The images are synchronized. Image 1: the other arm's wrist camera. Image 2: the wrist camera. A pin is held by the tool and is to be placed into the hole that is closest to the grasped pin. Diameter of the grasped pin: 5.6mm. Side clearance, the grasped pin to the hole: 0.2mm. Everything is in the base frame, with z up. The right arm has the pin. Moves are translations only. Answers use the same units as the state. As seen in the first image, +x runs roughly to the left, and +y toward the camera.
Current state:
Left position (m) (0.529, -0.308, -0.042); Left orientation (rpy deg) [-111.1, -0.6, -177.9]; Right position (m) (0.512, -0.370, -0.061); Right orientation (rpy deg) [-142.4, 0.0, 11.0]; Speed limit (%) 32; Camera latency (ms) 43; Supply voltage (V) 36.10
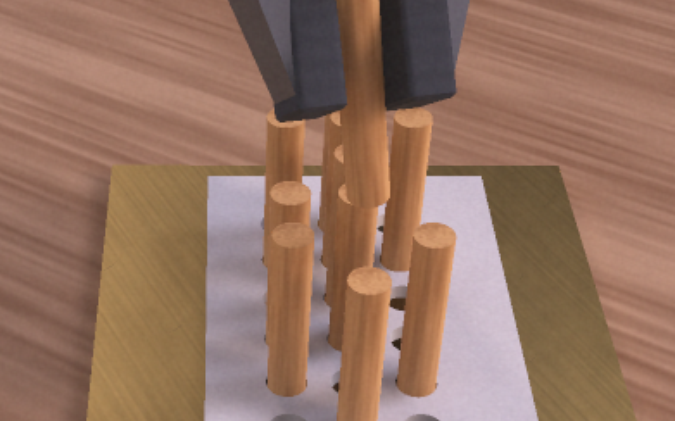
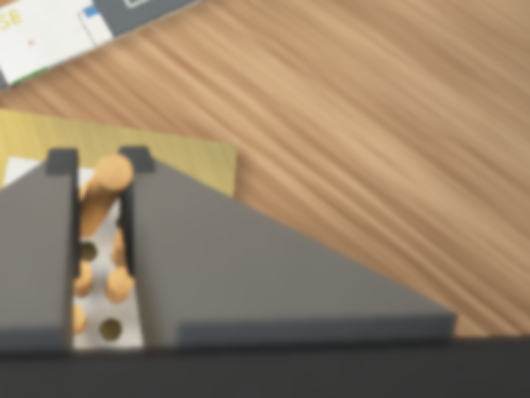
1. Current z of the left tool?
-0.042
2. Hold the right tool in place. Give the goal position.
(0.512, -0.370, -0.061)
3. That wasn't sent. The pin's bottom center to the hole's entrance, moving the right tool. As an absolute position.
(0.512, -0.370, -0.094)
